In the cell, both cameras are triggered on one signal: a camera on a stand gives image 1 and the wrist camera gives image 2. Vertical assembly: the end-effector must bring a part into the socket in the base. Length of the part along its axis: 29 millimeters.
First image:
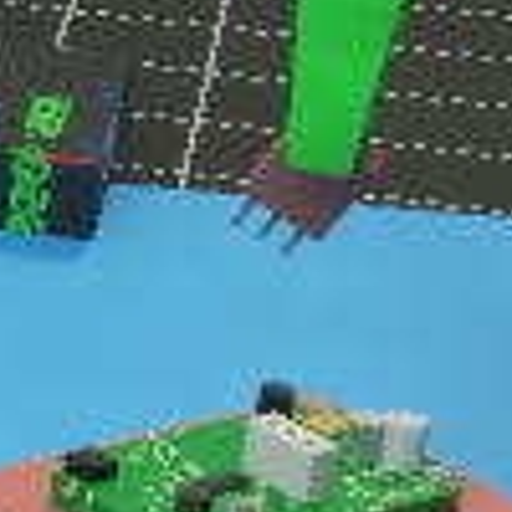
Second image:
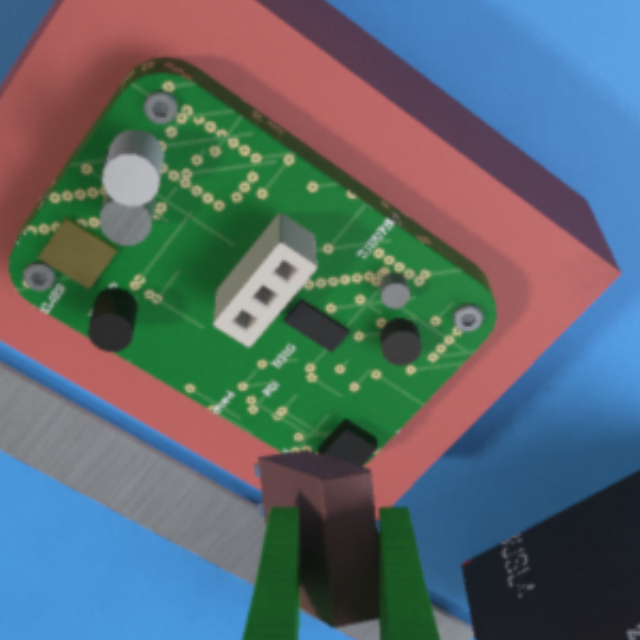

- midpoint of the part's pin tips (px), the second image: (264, 508)
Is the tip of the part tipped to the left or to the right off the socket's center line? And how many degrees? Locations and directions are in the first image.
left, 24°
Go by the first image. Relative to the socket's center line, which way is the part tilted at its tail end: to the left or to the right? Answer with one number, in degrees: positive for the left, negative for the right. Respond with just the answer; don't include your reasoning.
-24
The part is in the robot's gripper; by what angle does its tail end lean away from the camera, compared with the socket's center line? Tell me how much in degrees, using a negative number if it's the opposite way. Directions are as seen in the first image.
-26
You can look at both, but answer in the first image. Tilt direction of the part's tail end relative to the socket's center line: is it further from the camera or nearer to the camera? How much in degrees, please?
nearer, 26°
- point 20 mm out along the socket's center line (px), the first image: (307, 330)
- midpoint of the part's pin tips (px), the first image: (259, 237)
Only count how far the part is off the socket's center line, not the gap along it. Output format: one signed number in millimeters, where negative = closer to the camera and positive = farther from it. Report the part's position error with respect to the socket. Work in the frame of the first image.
1.4
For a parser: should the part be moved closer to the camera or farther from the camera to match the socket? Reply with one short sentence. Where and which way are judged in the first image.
It should be moved closer to the camera.
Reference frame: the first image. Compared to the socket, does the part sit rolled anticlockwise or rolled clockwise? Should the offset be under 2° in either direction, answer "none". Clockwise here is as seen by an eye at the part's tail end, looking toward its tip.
anticlockwise
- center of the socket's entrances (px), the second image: (264, 296)
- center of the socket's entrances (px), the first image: (293, 432)
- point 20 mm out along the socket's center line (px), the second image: (263, 369)
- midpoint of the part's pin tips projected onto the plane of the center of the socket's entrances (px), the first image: (234, 421)
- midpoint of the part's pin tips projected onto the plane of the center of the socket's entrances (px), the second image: (266, 358)
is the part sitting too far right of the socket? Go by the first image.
no
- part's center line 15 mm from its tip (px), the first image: (302, 187)
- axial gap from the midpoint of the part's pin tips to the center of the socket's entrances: 36.0 mm
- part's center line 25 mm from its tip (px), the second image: (338, 542)
